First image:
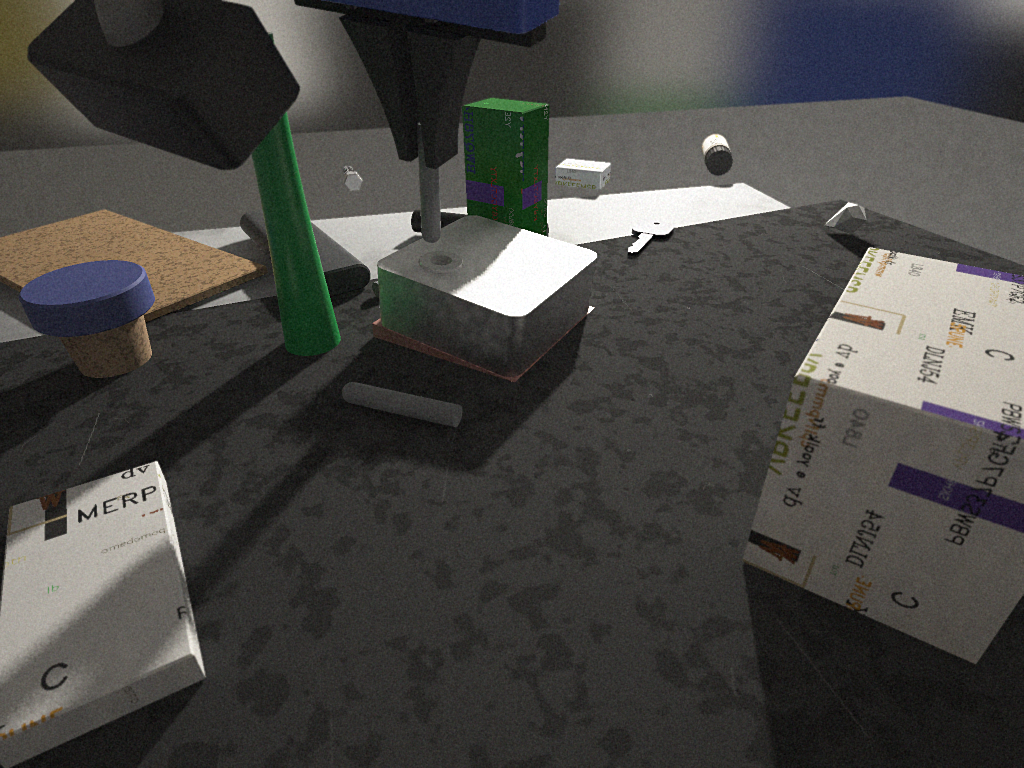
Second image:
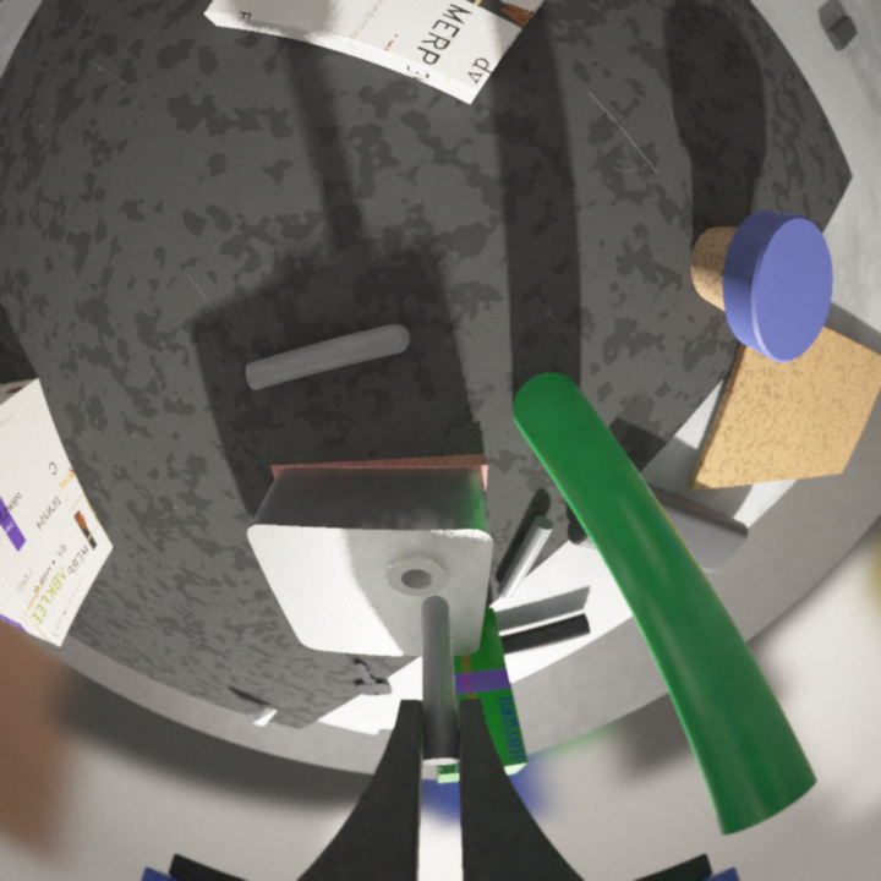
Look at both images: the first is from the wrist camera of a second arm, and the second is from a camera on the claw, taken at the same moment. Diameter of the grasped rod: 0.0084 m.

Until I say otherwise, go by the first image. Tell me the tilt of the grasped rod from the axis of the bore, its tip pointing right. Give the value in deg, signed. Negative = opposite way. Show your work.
Tip at [431, 242]
30 mm back along its center line: [429, 172]
If it were straight, that would be at [431, 173]
The difference has a component of 2.0 px left
At about 2.47 px/mm, that's 2.0 / 2.47 = 0.8 mm
Its back end leans asin(0.8 / 30) = 2° that way, so its tip points right
Final answer: 2
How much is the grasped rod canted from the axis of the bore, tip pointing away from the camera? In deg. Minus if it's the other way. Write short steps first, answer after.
If it were straight, the grasped rod would be seen about 66° from end-on
It's seen about 68° from end-on
Its back end leans 68 - 66 = 2° farther from the camera, so its tip points closer to the camera
Final answer: -2
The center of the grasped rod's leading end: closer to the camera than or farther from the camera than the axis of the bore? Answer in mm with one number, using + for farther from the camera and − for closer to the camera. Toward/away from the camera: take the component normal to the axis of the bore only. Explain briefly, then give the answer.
The first image: tip at [431, 242], bore at [441, 260]
The second image: tip at [434, 597], bore at [417, 579]
Let g be the gap along the axis, d the offset away from the first image's camera, and s the offset to the right in the first image
s ≈ -4.1 mm
In the first image it looks 7.6 mm out along the axis: 0.9 g + 0.43 d = 7.6
In the second image it looks 5.5 mm across the axis (right is positive): 0.66 d - 0.75 s = 5.5
Solving: g = 6.7 mm, d = 3.7 mm
Final answer: 3.7
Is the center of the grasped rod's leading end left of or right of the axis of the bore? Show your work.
Tip at [431, 242], bore at [441, 260]
Gap along the axis ≈ 6.6 mm
Pushed straight in, it lands at [431, 256]
Its miss has a component of 9.4 px left
Scale that way ≈ 2.28 px/mm
Offset = 9.4 / 2.28 = 4.1 mm
Final answer: left
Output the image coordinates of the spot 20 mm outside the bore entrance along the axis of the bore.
[441, 216]
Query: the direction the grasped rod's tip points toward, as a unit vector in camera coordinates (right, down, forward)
[-0.04, 0.82, 0.57]
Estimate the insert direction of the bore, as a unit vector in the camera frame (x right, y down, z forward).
[-0.07, 0.80, 0.59]
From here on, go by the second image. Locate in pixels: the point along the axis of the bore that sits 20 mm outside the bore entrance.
[414, 635]
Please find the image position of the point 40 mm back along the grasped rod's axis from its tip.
[440, 726]
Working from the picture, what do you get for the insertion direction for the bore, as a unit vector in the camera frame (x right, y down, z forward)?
[0.00, -0.53, 0.85]
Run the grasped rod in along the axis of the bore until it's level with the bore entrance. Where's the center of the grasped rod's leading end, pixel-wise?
[435, 580]
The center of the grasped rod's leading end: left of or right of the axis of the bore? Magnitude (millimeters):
right, 5.5 mm
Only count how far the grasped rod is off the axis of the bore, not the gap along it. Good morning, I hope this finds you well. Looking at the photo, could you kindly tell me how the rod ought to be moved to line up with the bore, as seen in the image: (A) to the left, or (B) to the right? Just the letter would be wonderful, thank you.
A
